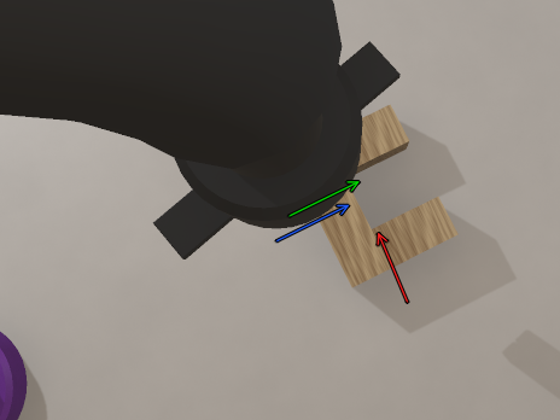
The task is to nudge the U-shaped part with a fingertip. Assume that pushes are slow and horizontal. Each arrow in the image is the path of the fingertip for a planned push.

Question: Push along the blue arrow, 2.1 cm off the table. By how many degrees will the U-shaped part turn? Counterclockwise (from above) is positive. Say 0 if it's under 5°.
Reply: 0
